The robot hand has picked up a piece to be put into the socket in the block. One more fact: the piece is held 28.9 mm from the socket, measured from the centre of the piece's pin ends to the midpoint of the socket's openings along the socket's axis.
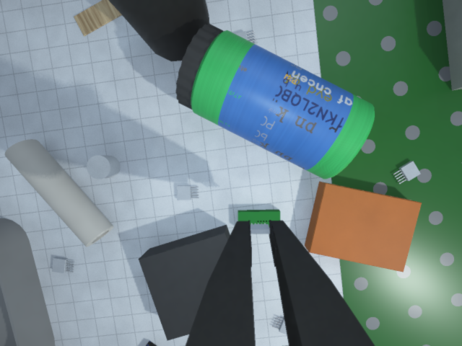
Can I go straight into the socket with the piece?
Not yet. Move the piece 6.8 mm right and 5.8 mm toward the bottom of the picture. Then guide it straight in.
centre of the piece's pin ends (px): (258, 223)
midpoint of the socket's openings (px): (263, 221)
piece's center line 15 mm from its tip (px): (259, 229)
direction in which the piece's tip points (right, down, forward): [0.03, -0.07, 1.00]
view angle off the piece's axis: 16°
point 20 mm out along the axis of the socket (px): (265, 227)
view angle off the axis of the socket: 16°
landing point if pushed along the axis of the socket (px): (256, 215)
